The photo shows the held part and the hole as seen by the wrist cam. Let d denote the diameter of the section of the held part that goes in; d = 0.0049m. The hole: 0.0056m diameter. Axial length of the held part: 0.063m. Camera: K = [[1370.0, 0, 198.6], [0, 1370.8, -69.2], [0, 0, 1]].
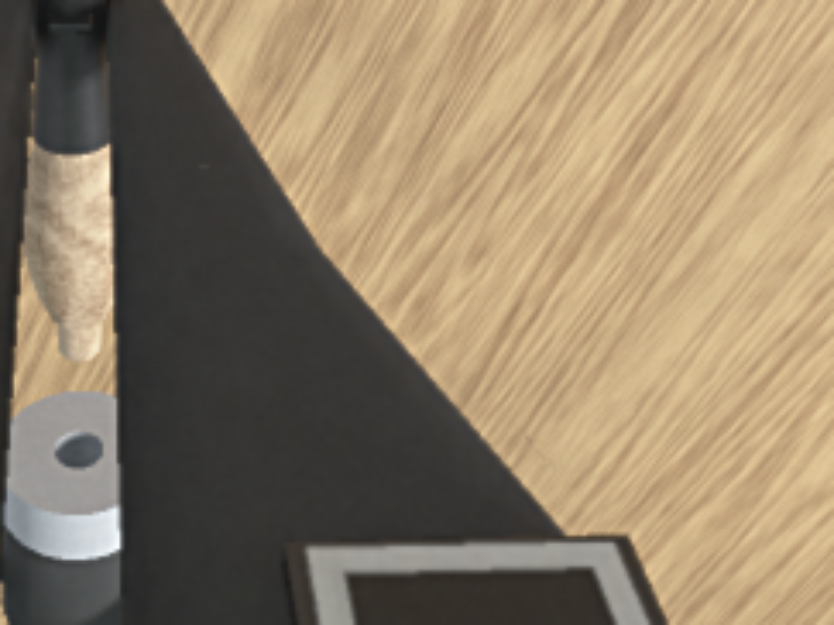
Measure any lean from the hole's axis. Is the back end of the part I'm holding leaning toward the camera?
Yes.
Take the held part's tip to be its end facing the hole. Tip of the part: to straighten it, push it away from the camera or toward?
Toward
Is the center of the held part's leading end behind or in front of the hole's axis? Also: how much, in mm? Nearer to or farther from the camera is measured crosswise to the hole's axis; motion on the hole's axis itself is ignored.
4.9 mm behind
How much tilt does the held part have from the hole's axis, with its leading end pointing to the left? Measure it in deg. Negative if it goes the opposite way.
-1
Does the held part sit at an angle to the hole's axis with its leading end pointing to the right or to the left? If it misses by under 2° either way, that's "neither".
neither
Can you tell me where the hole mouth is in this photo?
[79, 449]
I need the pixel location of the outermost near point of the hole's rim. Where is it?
[78, 468]
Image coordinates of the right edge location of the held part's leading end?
[101, 345]
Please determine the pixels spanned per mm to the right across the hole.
8.7
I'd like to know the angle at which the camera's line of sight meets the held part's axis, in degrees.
46
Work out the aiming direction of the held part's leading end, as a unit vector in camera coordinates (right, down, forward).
[-0.02, 0.89, 0.46]
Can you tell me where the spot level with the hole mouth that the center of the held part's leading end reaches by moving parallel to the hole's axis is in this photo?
[79, 418]
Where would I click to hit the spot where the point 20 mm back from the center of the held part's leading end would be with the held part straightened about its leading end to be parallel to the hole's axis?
[80, 203]
